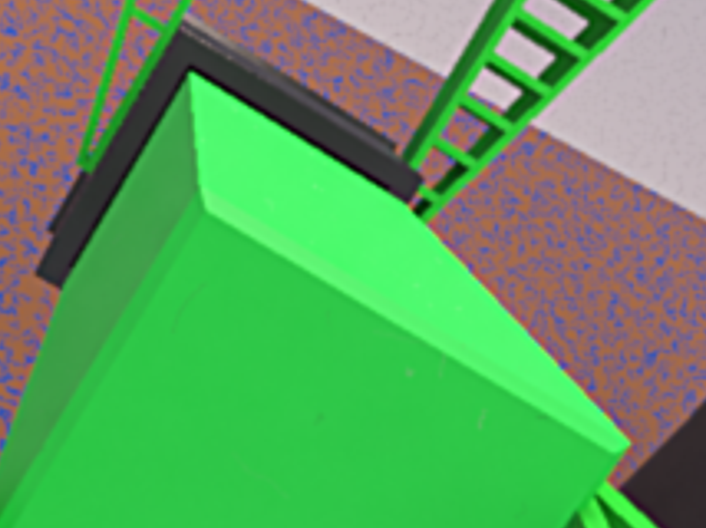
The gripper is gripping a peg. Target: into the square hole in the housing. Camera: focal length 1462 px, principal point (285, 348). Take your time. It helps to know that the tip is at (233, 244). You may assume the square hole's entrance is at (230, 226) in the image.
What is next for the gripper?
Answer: It's lined up and straight, so guide it straight in.
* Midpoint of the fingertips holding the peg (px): (274, 493)
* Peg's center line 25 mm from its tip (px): (239, 275)
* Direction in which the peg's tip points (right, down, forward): [-0.07, -0.25, 0.97]
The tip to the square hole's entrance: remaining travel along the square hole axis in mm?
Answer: Unclear from nearly end-on: about 13 to 39 mm. A side view would settle it.
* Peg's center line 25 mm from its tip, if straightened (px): (239, 275)
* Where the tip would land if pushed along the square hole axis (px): (229, 227)
